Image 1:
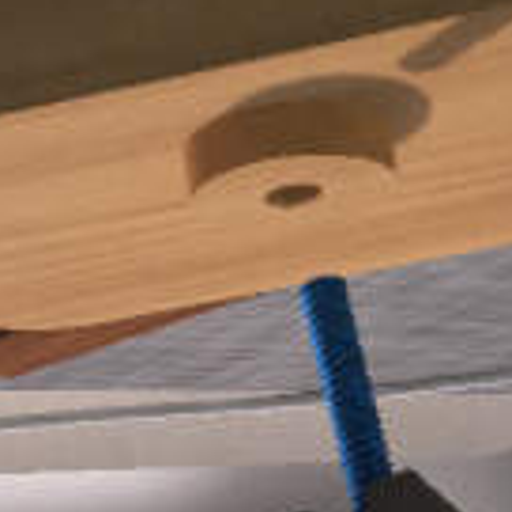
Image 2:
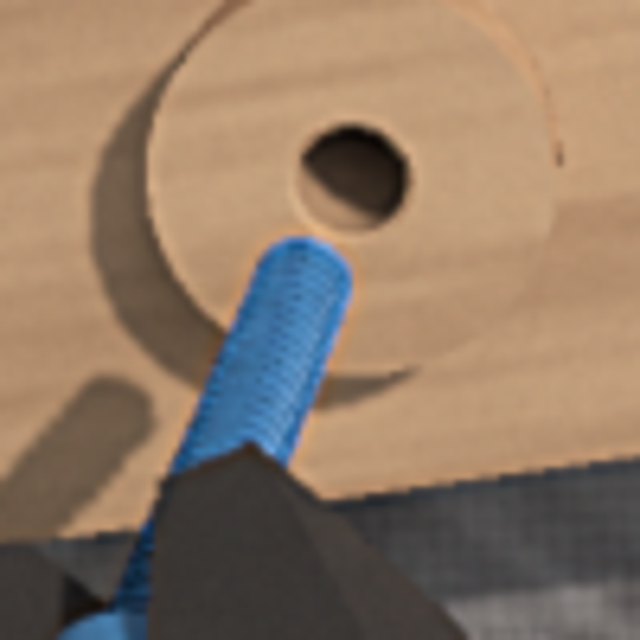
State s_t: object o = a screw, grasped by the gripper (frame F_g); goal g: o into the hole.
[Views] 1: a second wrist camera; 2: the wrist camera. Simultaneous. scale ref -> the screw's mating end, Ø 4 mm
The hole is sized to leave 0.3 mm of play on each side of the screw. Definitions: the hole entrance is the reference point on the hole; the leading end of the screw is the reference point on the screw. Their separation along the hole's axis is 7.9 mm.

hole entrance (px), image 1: (295, 196)
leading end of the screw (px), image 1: (322, 285)
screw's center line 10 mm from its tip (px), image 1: (351, 401)
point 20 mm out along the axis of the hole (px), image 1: (330, 439)
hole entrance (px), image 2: (350, 184)
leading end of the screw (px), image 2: (305, 278)
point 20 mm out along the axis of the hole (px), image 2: (302, 362)
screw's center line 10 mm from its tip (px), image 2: (252, 411)
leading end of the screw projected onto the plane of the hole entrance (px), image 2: (323, 213)
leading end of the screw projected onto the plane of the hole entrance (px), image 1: (308, 188)
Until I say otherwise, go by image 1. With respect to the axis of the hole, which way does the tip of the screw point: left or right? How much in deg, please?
left, 5 deg
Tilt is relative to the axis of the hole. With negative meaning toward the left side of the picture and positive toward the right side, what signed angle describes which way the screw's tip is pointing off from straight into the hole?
-5°
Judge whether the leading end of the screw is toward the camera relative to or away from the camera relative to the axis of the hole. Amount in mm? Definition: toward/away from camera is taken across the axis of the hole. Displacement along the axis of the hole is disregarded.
toward, 1.3 mm
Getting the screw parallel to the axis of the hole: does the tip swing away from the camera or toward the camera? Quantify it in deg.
toward, 9 deg
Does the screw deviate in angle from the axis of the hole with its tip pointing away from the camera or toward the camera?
away
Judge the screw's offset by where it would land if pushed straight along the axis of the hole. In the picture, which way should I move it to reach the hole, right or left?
left
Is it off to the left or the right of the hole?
right
